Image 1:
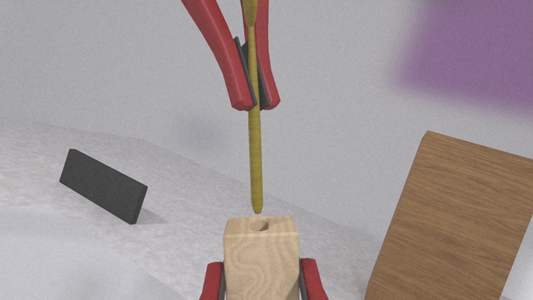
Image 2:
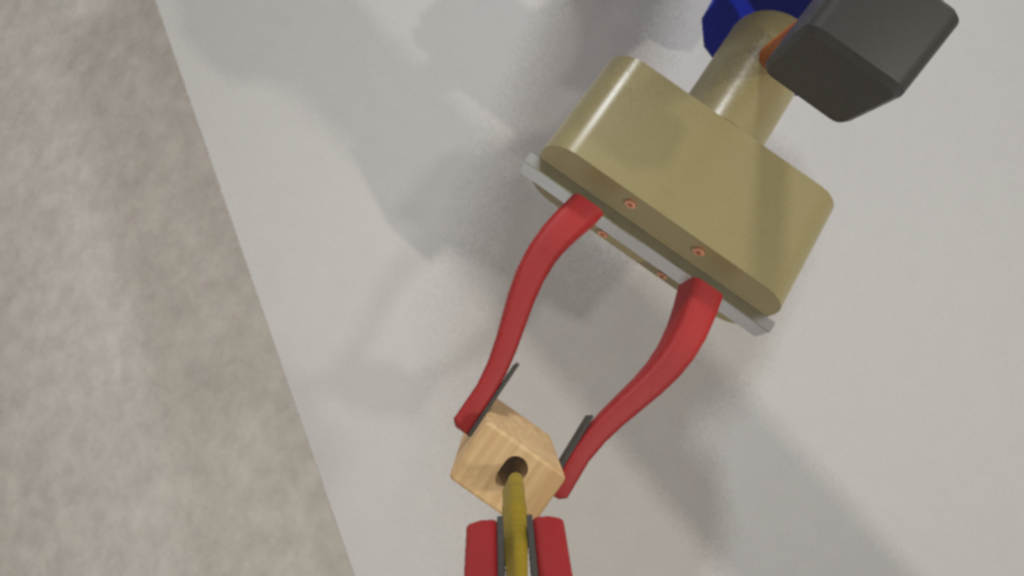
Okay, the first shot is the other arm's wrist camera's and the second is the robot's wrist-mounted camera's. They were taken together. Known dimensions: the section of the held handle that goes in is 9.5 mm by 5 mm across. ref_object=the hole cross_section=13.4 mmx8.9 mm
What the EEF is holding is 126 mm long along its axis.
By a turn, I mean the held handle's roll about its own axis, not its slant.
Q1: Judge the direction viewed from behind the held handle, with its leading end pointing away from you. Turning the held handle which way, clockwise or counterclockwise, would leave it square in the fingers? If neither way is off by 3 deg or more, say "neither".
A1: Counterclockwise
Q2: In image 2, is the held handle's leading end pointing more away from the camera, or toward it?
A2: Away
